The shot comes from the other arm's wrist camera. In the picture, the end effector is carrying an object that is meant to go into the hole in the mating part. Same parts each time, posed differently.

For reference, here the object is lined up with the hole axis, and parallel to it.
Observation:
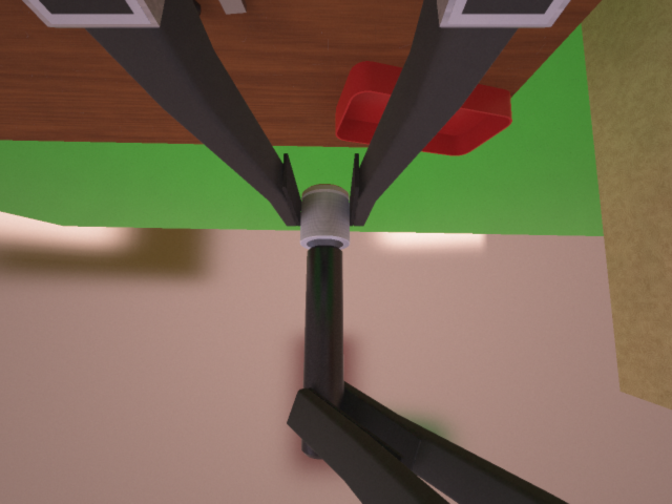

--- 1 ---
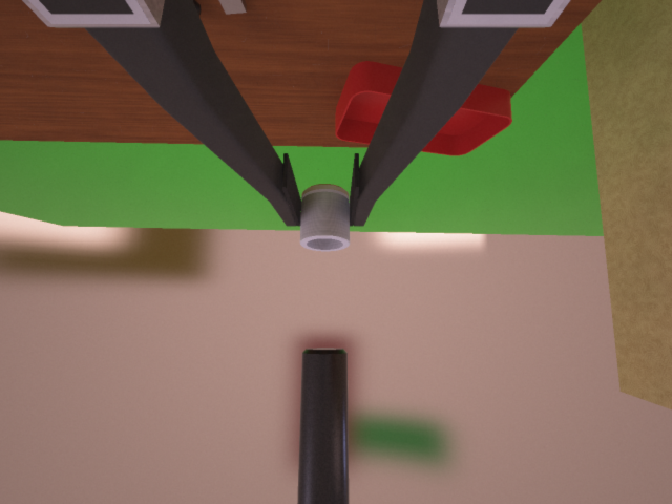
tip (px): x=324, y=348
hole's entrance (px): x=325, y=244

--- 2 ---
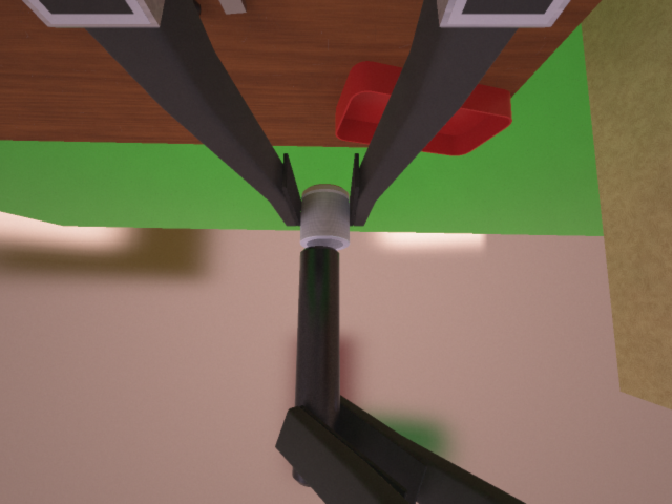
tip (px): x=319, y=250
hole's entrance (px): x=325, y=244

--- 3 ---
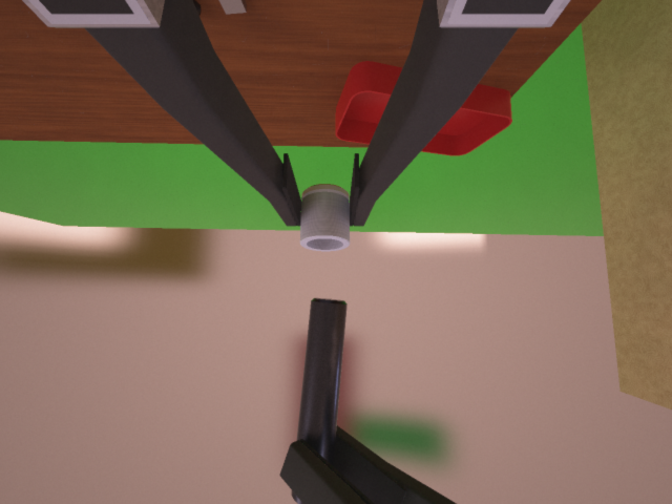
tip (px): x=329, y=299
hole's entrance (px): x=325, y=244

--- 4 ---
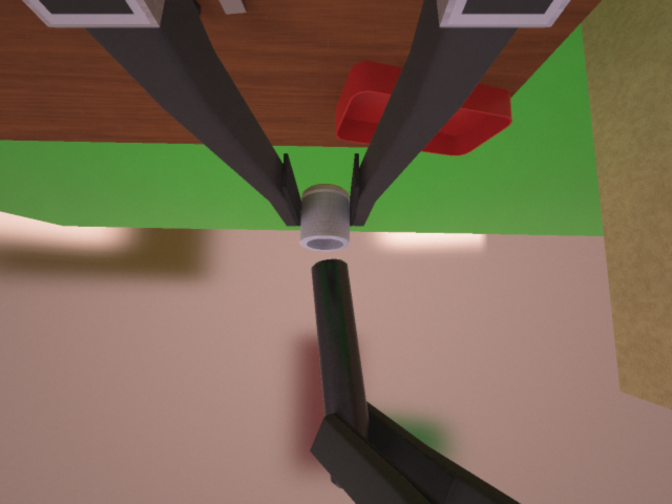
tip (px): x=329, y=264
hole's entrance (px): x=325, y=244
